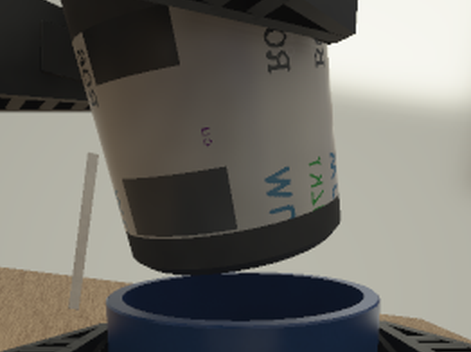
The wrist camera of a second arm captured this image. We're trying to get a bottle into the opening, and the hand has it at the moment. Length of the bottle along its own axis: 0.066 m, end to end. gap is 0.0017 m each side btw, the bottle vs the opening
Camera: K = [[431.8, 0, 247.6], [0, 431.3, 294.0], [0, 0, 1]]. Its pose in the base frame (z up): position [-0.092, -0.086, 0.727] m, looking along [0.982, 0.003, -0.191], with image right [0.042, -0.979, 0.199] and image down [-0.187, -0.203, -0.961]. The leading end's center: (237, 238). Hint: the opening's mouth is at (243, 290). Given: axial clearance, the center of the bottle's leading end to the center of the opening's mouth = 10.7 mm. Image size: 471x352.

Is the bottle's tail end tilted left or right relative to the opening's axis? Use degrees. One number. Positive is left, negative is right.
9
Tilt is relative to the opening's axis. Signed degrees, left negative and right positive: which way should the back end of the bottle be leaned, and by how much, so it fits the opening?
+9°
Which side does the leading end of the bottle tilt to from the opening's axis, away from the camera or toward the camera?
Away
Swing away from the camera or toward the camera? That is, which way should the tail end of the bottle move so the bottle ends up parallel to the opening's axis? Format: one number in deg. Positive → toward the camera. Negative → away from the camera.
-12
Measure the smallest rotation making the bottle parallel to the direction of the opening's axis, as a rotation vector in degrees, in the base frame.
[8, 12, -2]
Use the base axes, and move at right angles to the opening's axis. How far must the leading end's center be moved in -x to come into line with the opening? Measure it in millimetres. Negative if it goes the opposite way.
8.3
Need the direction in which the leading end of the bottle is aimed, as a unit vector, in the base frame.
[0.22, -0.34, -0.91]
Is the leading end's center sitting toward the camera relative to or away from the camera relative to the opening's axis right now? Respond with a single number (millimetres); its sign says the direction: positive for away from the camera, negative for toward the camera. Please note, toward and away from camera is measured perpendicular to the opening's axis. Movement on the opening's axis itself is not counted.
8.3
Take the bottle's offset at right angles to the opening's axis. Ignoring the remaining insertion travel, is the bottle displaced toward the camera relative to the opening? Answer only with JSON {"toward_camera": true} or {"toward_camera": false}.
{"toward_camera": false}
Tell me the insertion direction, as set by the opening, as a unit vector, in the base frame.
[0.01, -0.20, -0.98]
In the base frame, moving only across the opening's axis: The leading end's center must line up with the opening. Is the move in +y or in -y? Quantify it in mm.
-y, 1.8 mm
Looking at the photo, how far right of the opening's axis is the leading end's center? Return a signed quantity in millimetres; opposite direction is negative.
-1.3
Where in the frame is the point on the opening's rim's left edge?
(126, 291)
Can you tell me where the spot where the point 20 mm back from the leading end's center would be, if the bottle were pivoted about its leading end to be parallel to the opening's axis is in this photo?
(236, 149)
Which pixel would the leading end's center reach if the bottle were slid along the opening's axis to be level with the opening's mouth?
(237, 284)
